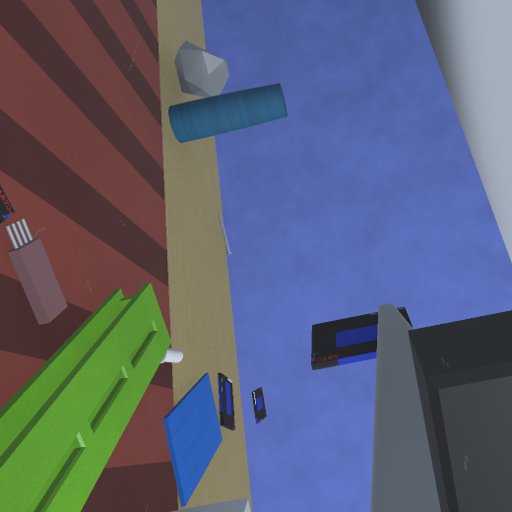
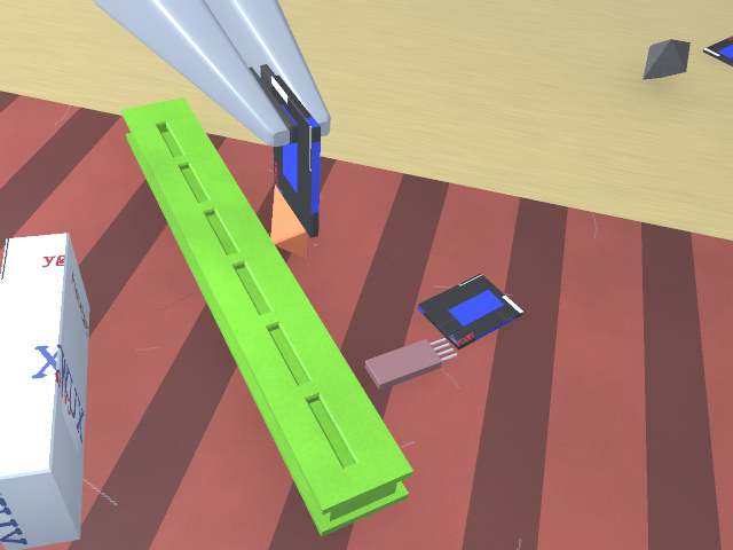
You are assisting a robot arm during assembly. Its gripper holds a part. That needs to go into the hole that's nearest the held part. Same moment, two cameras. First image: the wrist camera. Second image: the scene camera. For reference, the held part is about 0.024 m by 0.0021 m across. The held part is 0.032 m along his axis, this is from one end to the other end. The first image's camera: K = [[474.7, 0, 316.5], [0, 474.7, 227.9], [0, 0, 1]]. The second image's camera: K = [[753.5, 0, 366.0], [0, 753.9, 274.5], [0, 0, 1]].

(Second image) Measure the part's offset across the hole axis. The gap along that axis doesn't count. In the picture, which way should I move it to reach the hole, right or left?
left
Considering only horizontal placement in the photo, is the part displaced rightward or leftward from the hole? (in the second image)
It's displaced rightward.
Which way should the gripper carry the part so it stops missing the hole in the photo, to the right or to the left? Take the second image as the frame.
It should carry it to the left.
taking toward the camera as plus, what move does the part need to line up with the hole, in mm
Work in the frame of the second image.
-5.6 mm
